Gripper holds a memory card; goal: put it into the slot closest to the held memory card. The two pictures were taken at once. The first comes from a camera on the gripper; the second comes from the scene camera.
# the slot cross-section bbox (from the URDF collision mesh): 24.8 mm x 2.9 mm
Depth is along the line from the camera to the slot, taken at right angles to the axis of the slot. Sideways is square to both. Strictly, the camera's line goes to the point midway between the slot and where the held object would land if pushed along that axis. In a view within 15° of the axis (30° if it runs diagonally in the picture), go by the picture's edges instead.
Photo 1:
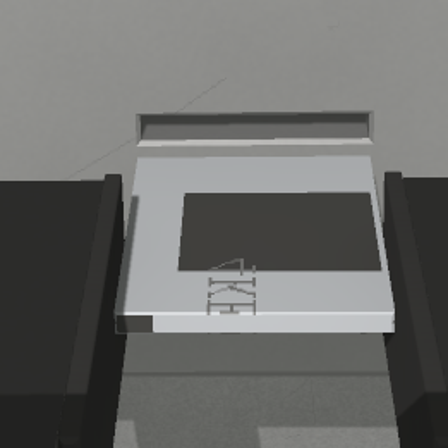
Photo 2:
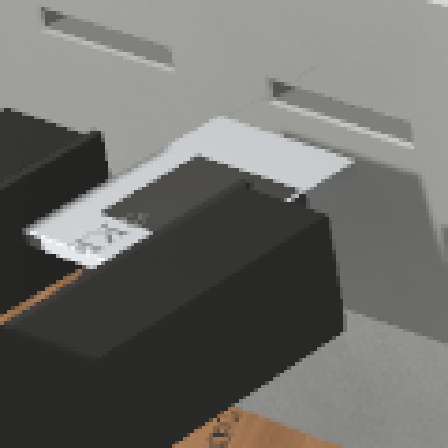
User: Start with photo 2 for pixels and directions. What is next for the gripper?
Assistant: It's lined up and straight, so slide it straight in.
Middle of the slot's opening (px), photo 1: [254, 128]
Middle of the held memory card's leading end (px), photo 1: [253, 165]
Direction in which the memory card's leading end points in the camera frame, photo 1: [0.06, -0.38, 0.92]
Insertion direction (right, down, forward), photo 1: [0.06, -0.38, 0.92]
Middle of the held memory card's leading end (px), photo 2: [289, 144]
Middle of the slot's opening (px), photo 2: [338, 112]
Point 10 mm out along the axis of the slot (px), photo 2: [281, 147]
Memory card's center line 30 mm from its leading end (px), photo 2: [104, 254]
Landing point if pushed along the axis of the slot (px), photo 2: [338, 114]
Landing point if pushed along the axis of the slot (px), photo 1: [253, 131]
